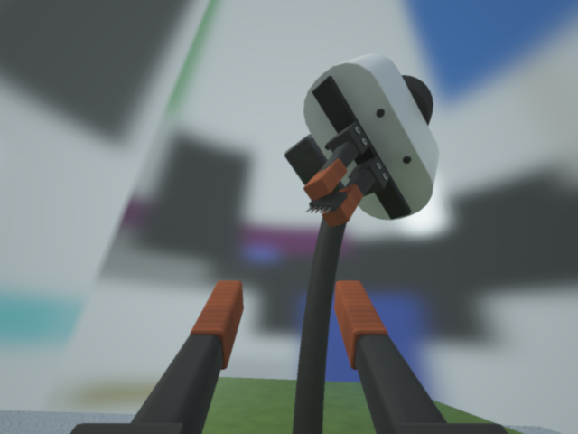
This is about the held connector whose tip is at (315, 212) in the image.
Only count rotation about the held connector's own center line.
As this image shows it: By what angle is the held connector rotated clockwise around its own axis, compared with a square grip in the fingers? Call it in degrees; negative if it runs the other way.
+23

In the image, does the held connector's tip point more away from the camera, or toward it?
toward

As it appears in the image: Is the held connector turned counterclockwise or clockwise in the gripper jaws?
clockwise

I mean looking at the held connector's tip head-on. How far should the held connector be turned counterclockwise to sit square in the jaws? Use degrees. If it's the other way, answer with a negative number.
+23
